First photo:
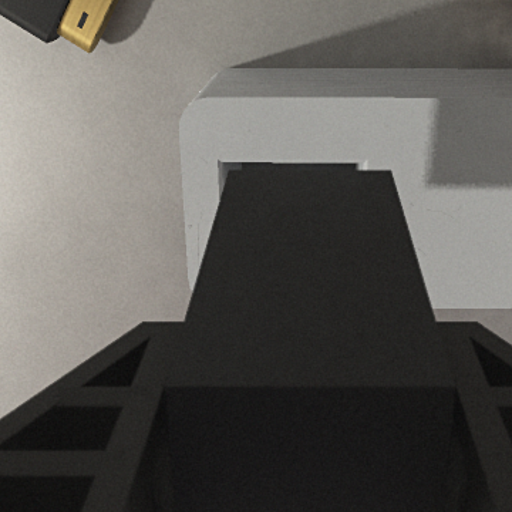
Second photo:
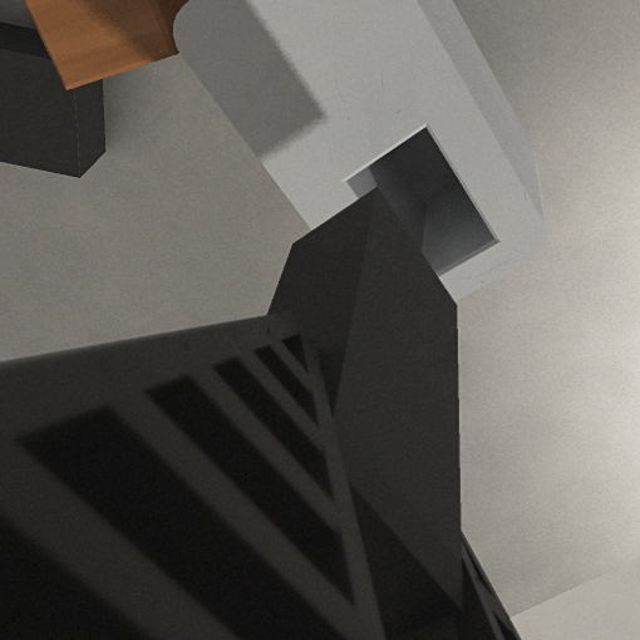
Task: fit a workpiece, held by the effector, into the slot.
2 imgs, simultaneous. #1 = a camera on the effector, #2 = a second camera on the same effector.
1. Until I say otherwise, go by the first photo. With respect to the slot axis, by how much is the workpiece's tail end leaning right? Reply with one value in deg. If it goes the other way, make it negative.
1
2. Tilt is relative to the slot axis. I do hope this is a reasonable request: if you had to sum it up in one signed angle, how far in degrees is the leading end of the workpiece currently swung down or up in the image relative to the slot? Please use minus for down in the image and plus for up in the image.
+2°
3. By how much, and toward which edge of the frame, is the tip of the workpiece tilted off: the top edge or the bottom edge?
2° toward the top edge
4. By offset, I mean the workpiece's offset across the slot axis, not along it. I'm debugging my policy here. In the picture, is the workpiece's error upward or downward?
Upward
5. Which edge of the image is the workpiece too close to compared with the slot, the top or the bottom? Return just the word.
top
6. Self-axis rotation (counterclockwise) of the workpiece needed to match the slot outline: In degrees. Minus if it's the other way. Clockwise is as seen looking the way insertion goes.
0
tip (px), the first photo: (310, 224)
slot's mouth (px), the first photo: (292, 213)
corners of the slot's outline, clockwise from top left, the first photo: (221, 163), (363, 163), (360, 260), (225, 260)
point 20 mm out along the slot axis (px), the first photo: (289, 243)
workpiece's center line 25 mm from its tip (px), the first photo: (310, 282)
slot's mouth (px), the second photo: (421, 211)
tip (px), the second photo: (376, 274)
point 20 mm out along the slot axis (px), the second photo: (415, 257)
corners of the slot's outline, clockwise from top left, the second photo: (345, 182), (425, 128), (495, 240), (417, 285)
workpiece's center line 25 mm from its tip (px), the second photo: (364, 347)
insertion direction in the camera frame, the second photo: [0.12, -0.66, 0.74]
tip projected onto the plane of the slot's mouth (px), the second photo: (389, 211)
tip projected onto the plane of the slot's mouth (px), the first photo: (311, 185)
